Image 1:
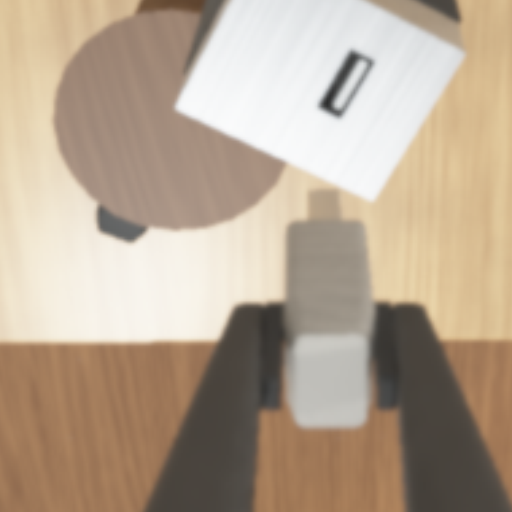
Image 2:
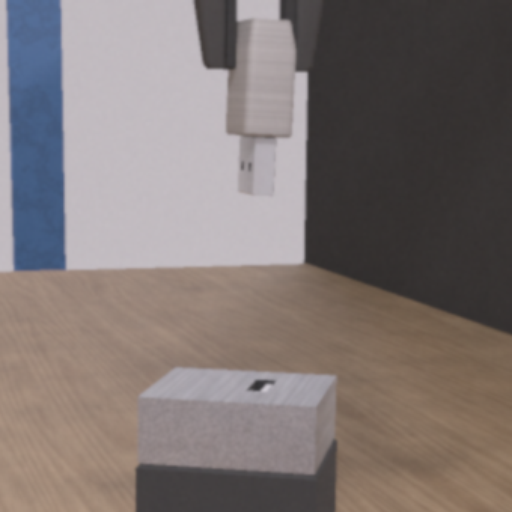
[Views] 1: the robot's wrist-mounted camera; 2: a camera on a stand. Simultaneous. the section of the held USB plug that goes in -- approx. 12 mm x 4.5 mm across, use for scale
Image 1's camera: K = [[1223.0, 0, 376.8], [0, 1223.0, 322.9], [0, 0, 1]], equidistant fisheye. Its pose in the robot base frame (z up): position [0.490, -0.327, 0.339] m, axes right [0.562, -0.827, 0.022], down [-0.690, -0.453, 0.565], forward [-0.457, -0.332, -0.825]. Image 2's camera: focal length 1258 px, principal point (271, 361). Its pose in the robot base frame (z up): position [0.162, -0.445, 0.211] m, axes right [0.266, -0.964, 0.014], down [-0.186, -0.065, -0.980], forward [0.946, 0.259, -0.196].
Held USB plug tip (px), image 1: (323, 226)
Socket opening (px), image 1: (345, 84)
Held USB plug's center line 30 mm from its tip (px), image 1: (329, 355)
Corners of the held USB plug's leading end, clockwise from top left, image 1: (307, 188), (340, 188), (339, 263), (307, 264)
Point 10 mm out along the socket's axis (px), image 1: (345, 109)
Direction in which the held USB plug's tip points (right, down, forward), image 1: [-0.06, -0.57, 0.82]
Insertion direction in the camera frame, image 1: [-0.02, -0.56, 0.83]
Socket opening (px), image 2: (261, 385)
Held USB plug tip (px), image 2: (255, 194)
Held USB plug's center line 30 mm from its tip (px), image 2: (262, 47)
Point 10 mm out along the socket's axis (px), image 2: (262, 340)
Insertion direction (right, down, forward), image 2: [-0.01, 0.98, 0.20]
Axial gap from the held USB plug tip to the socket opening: 42 mm
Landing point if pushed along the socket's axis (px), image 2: (252, 389)
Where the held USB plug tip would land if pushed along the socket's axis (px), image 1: (327, 101)
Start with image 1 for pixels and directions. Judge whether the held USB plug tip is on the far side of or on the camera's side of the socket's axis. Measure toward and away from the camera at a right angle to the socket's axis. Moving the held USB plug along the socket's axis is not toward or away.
Far side
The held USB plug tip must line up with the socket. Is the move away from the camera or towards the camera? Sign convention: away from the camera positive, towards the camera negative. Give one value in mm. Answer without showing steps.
-3
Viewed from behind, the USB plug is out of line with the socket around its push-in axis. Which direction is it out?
Counterclockwise
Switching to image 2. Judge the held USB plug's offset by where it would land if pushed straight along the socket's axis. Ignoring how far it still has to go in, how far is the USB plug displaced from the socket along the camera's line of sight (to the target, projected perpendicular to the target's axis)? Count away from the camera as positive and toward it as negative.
-4 mm
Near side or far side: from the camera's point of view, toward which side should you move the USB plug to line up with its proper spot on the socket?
Far side
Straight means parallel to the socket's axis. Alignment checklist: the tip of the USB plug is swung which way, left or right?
left
